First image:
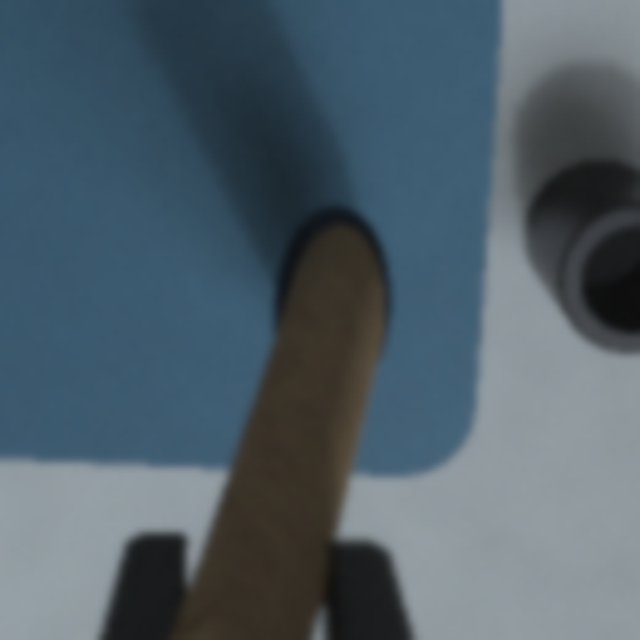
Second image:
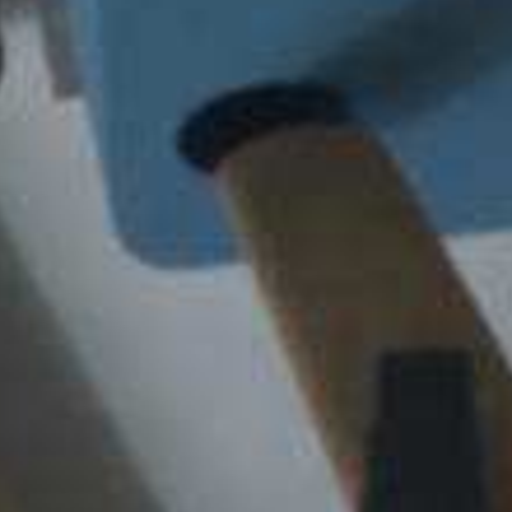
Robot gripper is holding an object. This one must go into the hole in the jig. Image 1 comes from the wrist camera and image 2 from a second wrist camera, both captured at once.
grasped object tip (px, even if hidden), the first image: (337, 314)
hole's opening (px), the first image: (332, 306)
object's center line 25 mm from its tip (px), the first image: (309, 414)
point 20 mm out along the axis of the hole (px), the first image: (341, 387)
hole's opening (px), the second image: (274, 132)
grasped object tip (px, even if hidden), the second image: (302, 167)
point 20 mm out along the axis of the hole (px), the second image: (314, 248)
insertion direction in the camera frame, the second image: [-0.22, -0.33, 0.92]
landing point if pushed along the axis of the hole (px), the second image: (290, 131)
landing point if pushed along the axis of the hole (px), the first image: (334, 290)
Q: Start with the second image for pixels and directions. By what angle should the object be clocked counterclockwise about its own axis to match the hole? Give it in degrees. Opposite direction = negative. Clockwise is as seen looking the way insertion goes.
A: 0
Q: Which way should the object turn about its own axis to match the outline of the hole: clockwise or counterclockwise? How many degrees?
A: 0 deg
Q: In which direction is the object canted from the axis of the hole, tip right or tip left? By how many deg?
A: 3 deg left
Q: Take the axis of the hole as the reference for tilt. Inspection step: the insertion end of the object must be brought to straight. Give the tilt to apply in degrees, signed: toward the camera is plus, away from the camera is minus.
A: 6°
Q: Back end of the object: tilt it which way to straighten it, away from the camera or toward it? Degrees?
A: Away from the camera, 6°
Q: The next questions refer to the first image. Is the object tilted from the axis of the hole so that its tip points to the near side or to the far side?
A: far side
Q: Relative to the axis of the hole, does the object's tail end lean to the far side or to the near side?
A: near side
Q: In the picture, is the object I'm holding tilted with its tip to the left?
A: No
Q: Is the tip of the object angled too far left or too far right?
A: Too far right
